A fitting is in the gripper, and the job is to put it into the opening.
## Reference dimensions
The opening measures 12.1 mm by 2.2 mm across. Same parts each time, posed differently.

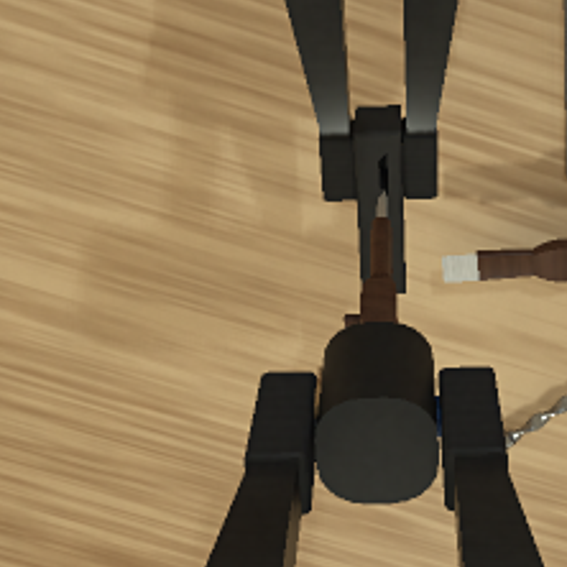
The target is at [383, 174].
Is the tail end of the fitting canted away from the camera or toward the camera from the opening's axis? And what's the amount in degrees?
0.0 degrees
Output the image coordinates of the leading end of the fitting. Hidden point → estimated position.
[382, 211]
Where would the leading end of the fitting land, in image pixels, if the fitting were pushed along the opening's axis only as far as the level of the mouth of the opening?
[383, 174]

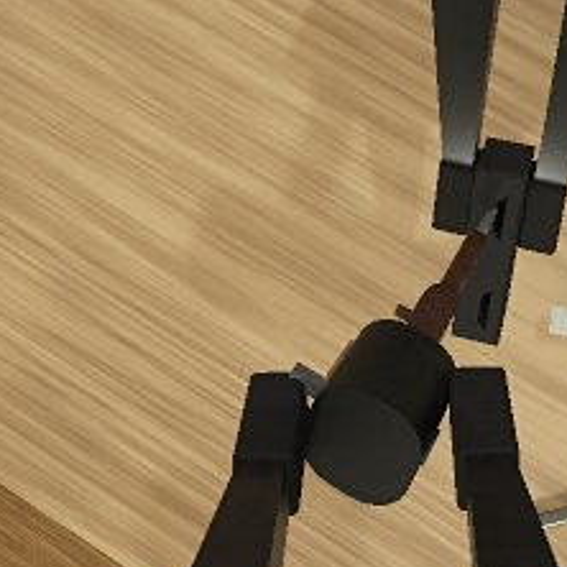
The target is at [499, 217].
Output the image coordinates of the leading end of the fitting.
[485, 224]
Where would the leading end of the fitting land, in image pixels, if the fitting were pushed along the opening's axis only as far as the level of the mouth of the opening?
[487, 218]

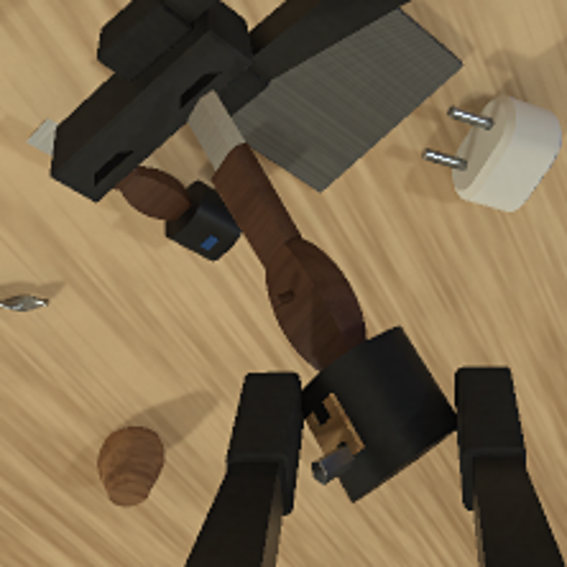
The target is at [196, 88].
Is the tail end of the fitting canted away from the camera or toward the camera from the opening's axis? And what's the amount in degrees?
away, 25.1 degrees
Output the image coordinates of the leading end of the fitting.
[197, 108]
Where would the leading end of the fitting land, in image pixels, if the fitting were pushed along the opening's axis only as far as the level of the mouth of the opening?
[196, 88]

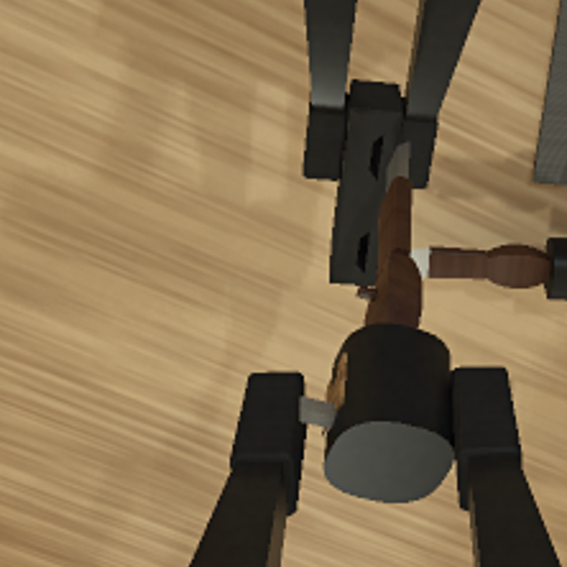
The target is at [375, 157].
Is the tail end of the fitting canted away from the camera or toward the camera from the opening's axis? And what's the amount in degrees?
away, 11.7 degrees
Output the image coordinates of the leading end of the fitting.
[396, 158]
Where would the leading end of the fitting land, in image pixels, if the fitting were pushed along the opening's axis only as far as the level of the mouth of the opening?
[395, 150]

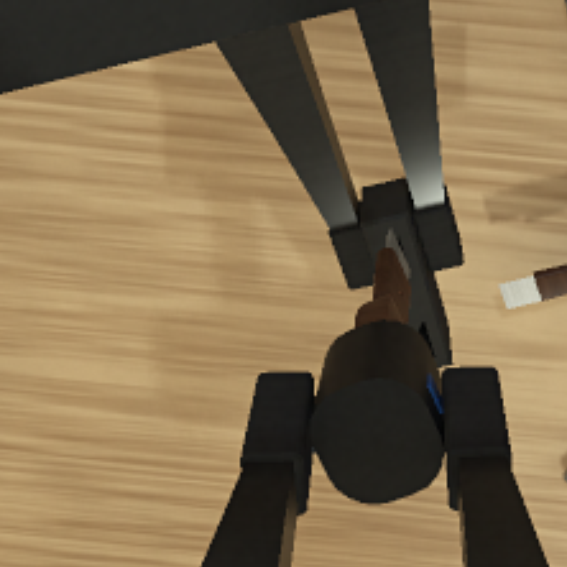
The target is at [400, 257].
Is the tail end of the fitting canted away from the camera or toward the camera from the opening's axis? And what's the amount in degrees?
toward, 11.2 degrees
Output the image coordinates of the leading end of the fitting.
[396, 248]
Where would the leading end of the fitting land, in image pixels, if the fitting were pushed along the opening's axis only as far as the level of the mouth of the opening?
[396, 237]

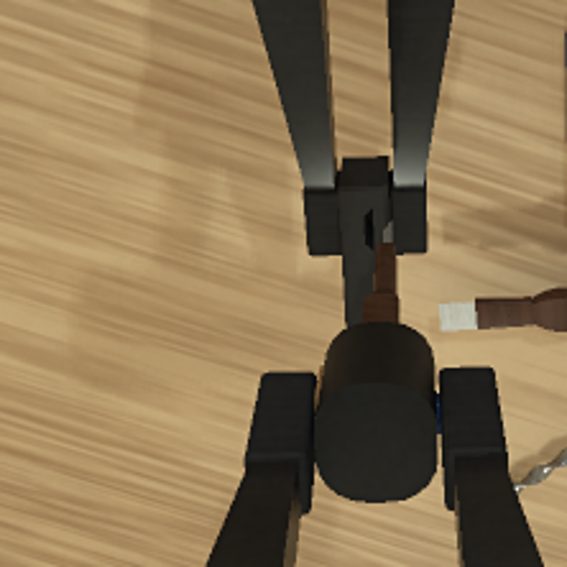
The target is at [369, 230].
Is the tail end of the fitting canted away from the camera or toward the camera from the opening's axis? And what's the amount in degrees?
toward, 6.2 degrees
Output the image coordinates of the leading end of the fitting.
[388, 243]
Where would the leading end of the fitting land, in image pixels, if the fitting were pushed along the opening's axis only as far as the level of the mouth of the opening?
[389, 229]

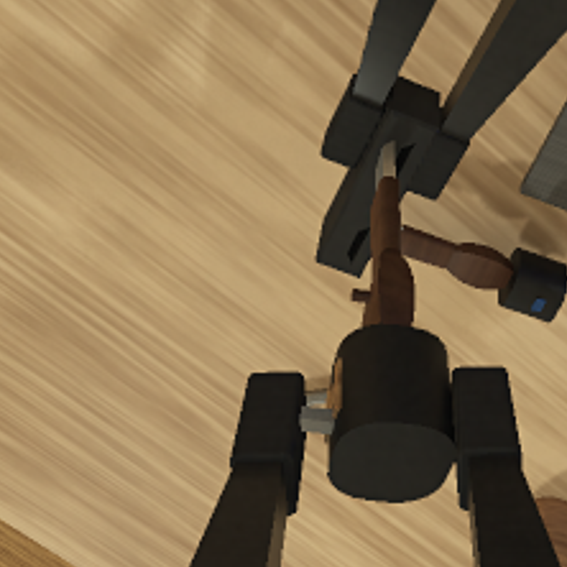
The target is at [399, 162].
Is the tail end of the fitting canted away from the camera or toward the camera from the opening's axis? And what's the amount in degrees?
away, 6.2 degrees
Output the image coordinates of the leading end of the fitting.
[383, 158]
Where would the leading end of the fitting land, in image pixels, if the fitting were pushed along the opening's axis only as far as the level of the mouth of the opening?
[383, 156]

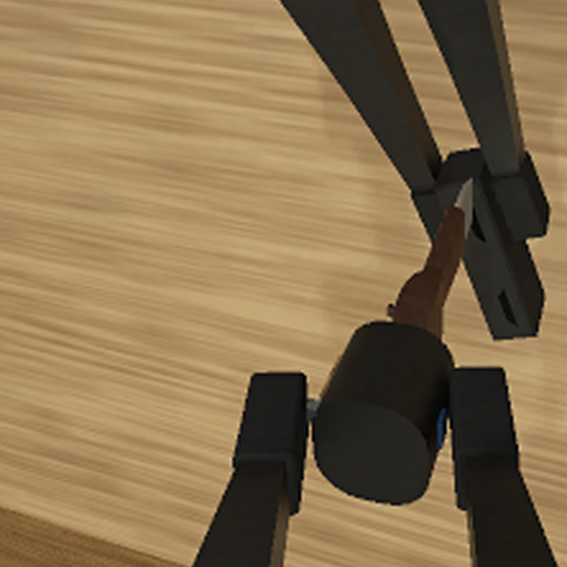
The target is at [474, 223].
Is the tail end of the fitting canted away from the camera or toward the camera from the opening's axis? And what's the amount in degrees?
0.0 degrees
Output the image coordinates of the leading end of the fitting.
[467, 198]
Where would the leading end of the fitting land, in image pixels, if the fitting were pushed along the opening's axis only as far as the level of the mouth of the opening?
[476, 175]
